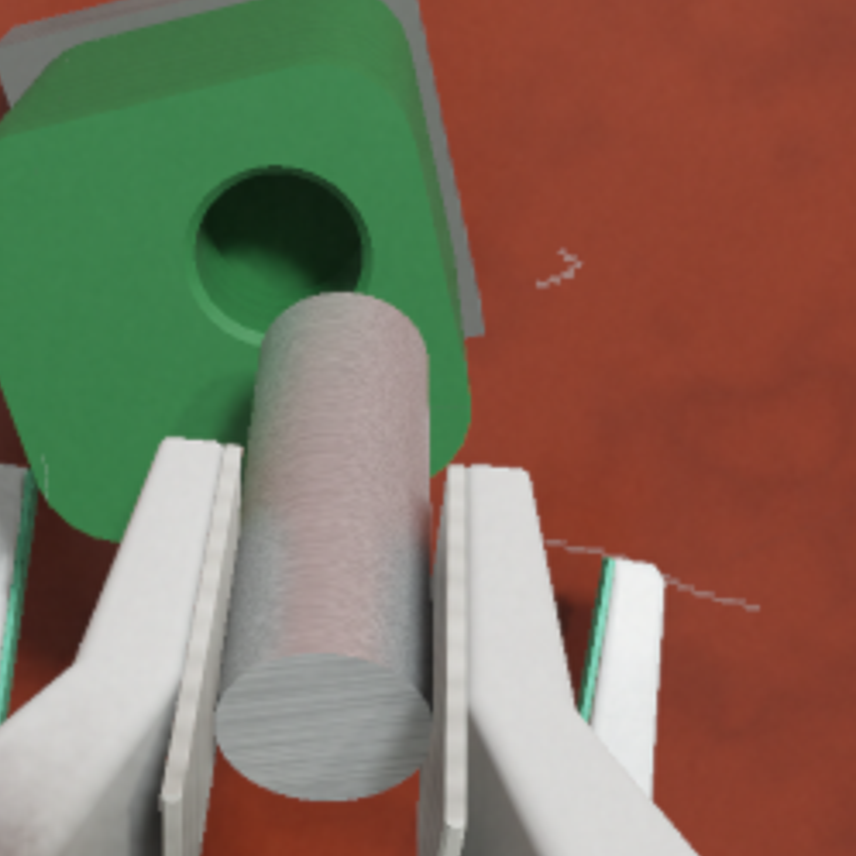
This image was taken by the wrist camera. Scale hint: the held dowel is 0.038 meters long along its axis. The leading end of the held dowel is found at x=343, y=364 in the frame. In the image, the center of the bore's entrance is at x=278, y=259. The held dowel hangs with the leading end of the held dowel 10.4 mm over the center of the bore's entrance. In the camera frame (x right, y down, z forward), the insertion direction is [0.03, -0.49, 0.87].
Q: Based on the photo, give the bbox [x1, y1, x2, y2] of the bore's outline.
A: [194, 176, 362, 338]
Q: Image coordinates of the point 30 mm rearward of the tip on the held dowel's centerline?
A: x=329, y=635
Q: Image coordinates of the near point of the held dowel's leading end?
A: x=353, y=293
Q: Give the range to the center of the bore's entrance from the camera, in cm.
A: 13.2 cm
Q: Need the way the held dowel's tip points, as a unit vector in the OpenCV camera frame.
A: [0.04, -0.66, 0.75]
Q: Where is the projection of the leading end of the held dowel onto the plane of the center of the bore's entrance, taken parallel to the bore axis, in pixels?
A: x=346, y=316
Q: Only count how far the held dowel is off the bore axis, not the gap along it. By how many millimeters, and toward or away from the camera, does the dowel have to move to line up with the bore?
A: 4.2 mm toward the camera.
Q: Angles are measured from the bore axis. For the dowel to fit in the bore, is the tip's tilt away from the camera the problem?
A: No
